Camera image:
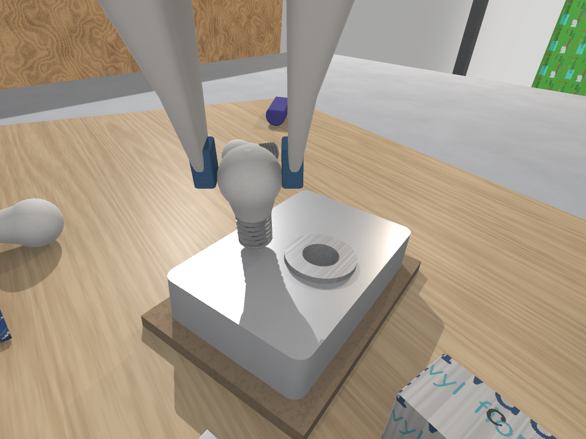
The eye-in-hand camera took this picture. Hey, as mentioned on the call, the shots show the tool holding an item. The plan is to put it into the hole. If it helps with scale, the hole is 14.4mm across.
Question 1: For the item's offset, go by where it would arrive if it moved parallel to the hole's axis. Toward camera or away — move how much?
6 mm toward the camera.
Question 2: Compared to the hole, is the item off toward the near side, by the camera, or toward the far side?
Toward the far side, 6 mm.
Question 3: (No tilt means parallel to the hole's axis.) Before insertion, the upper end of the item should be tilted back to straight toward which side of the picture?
Right
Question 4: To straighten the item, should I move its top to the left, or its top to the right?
Top to the right
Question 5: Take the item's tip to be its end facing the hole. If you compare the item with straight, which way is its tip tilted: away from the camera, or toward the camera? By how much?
Away from the camera, 9 degrees
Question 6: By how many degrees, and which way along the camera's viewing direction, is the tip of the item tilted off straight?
9° away from the camera
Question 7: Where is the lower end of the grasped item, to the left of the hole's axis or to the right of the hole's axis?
Left
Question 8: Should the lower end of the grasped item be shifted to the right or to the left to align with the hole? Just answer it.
Right
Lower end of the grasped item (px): (255, 238)
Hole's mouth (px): (320, 254)
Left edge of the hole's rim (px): (302, 253)
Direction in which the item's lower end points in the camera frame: [0.00, 0.77, 0.64]
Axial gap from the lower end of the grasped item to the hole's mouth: 1 mm
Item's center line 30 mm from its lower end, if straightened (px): (257, 168)
